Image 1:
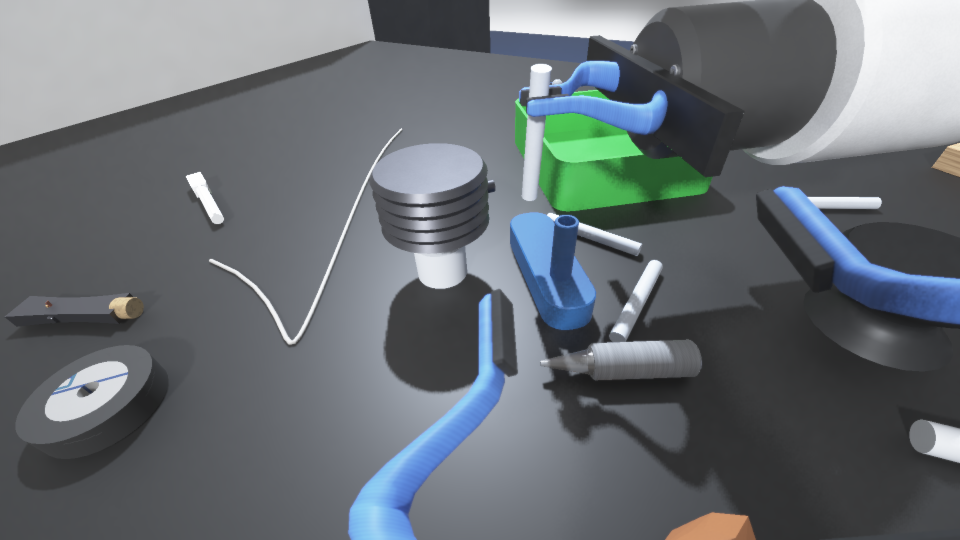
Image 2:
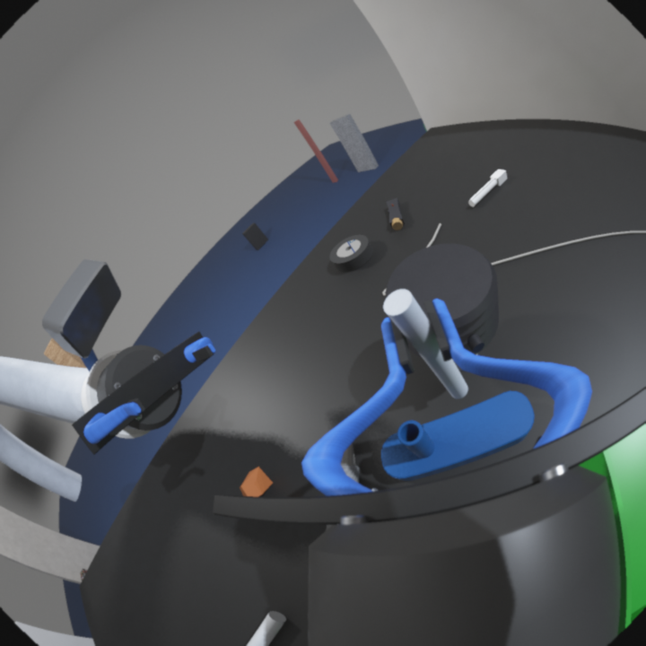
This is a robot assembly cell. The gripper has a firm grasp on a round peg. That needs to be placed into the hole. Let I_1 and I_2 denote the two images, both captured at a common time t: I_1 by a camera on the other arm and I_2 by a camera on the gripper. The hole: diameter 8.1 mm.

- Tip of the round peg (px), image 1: (529, 196)
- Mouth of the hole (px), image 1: (566, 220)
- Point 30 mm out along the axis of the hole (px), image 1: (574, 159)
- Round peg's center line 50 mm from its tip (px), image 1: (538, 96)
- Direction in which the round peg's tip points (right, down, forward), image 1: [0.02, 0.66, 0.76]
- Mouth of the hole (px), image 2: (409, 432)
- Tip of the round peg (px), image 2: (458, 389)
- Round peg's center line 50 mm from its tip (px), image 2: (415, 325)
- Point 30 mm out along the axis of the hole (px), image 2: (387, 408)
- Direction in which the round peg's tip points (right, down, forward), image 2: [0.62, 0.53, 0.58]
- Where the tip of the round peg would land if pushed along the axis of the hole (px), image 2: (459, 390)
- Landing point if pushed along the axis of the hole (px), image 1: (529, 197)
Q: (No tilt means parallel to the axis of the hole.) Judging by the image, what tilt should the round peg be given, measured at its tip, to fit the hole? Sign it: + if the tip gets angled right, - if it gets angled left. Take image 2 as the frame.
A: -8°
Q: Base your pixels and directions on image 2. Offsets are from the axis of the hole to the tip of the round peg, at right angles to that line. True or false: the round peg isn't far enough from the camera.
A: False
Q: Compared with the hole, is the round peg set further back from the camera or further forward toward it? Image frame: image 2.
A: Further back
